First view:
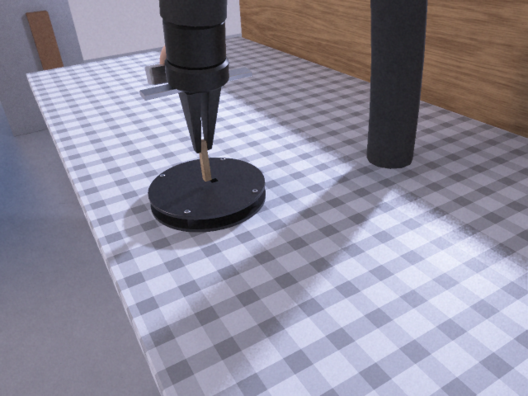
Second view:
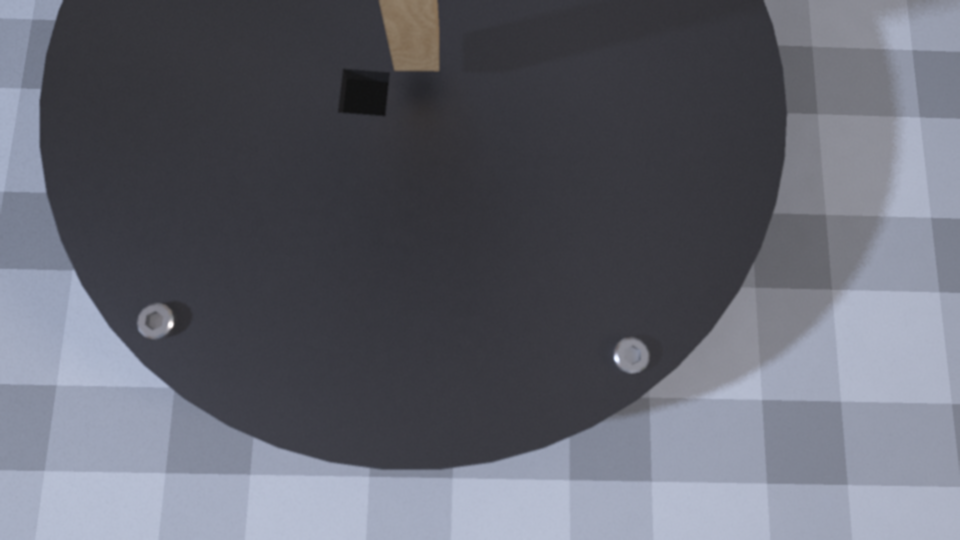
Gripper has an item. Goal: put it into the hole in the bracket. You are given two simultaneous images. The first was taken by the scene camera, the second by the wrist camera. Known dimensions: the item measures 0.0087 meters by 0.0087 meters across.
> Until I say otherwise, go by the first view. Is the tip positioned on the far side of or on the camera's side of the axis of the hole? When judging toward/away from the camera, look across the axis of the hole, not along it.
Camera's side
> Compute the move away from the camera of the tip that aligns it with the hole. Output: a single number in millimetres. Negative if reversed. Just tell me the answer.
9
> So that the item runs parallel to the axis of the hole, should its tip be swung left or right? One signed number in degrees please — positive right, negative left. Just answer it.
-1
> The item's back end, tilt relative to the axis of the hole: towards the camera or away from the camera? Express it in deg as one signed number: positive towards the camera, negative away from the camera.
-1
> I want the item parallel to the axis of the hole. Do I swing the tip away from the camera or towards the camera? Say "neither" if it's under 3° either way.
neither
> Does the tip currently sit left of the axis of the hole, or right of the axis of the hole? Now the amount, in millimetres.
Left, 9 mm
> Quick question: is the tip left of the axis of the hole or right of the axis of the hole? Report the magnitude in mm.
Left, 9 mm
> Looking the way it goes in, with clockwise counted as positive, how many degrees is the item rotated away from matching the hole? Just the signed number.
-5
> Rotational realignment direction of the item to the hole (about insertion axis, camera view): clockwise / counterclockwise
clockwise
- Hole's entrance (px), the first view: (213, 180)
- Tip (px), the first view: (207, 179)
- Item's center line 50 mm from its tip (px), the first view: (202, 144)
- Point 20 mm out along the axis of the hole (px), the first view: (212, 167)
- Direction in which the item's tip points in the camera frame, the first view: [0.06, 0.86, 0.51]
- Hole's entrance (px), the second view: (364, 92)
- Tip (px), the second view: (416, 50)
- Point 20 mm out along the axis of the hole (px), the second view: (346, 40)
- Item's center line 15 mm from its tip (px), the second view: (411, 6)
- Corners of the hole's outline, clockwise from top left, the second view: (342, 68), (390, 72), (385, 116), (337, 112)
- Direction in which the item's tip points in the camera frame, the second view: [-0.03, 0.16, 0.99]
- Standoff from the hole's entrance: 8 mm
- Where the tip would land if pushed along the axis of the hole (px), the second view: (419, 69)
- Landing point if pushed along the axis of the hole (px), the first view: (207, 184)
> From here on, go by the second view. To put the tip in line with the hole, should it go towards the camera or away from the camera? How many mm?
Towards, 2 mm
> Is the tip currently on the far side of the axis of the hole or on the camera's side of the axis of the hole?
Far side
